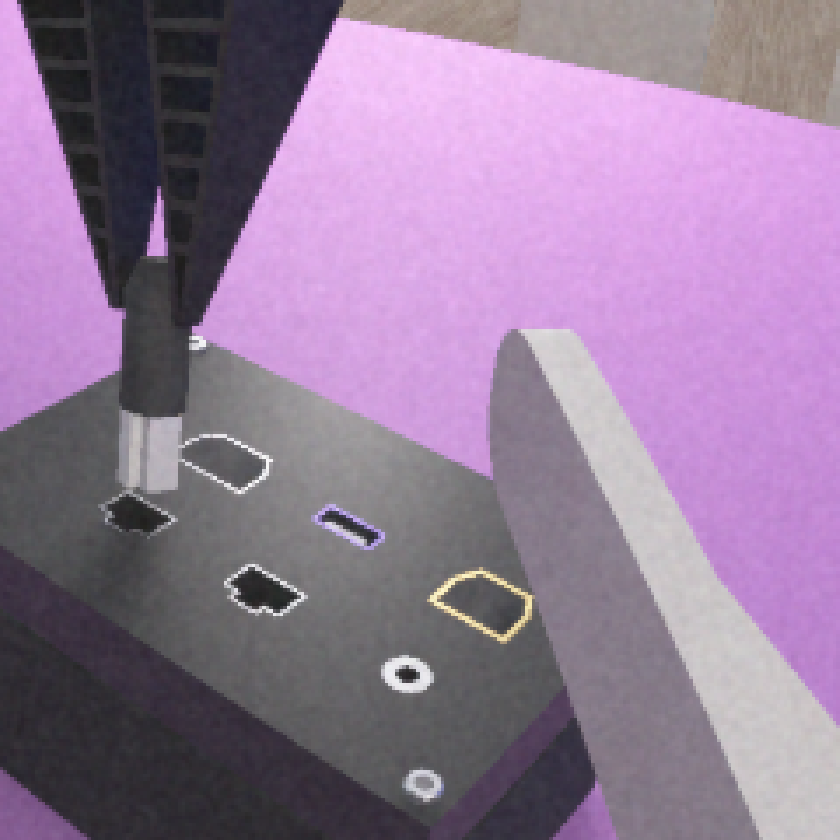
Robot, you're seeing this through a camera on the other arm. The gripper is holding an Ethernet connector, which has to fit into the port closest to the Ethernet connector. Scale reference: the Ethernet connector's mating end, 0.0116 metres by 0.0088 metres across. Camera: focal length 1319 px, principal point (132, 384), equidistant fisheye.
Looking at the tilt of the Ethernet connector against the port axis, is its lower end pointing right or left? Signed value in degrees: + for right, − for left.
-1
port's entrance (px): (137, 513)
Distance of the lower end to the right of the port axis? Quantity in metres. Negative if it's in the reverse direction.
0.0019
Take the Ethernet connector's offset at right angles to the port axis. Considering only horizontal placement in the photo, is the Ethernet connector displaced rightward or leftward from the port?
It's displaced rightward.
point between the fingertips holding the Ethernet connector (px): (154, 316)
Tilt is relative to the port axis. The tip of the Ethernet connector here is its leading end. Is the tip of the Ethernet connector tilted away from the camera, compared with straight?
No
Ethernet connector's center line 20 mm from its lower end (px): (154, 382)
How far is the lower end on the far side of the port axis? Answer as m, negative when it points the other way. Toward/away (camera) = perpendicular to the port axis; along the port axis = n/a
0.0031
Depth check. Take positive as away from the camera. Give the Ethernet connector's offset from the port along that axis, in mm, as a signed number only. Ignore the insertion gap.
+3.1
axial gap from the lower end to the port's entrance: 0.0052 m
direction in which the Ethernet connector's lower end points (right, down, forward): [-0.05, 0.97, 0.24]
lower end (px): (148, 482)
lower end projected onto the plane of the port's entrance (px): (148, 504)
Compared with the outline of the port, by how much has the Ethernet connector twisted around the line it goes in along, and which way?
Clockwise, 22°.
